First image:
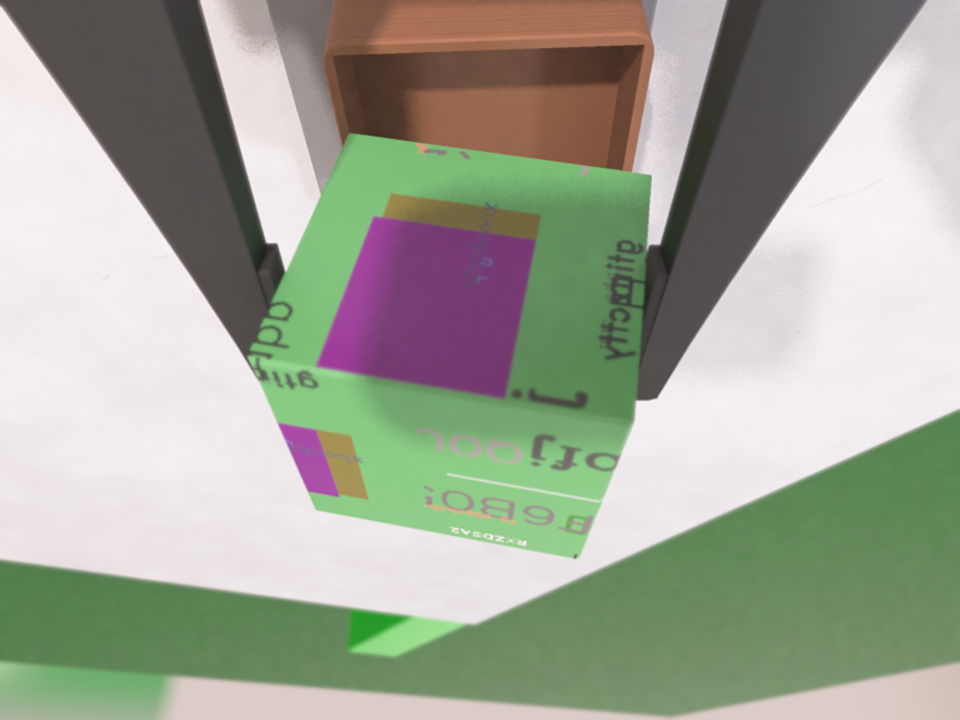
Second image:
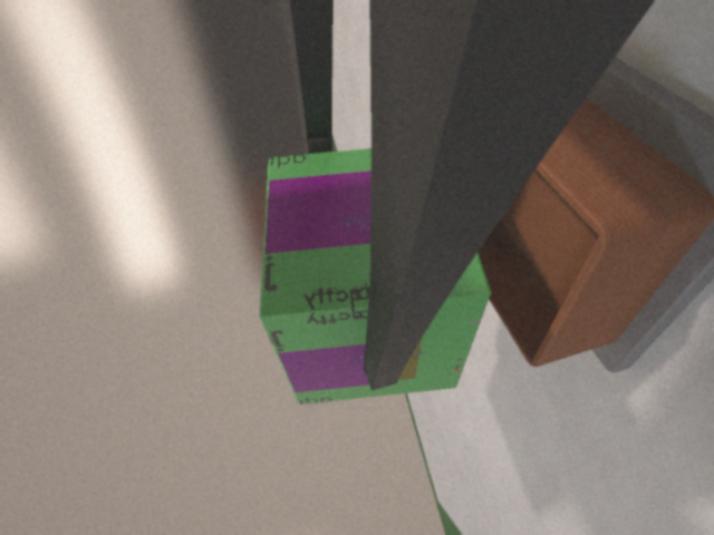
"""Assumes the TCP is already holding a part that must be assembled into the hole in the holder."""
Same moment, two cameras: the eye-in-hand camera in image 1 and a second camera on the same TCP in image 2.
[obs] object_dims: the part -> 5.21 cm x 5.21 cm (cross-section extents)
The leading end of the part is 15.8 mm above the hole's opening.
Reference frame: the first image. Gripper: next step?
Tilt the part's rear end 11.4 degrees right, pivoting on its leading end. Roll it 2.7 degrees counterclockwise, as seen from its rear end. Shift the part 7.9 mm towards the camera. Then push it straight in.

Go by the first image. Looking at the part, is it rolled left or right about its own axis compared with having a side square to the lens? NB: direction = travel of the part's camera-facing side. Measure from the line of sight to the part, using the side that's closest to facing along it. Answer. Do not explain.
Left
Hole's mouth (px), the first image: (490, 172)
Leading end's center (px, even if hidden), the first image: (493, 256)
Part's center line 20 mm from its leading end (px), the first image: (474, 335)
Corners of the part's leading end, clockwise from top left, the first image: (354, 134), (647, 174), (599, 350), (382, 315)
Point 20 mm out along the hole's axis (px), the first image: (493, 244)
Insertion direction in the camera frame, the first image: [-0.02, -0.83, 0.56]
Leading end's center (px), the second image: (449, 269)
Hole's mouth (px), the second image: (503, 237)
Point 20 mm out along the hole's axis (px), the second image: (438, 255)
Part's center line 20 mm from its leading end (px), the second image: (382, 276)
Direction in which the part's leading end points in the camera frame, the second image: [0.99, -0.10, 0.02]
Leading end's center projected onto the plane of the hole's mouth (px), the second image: (498, 256)
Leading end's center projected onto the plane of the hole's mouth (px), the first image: (491, 201)
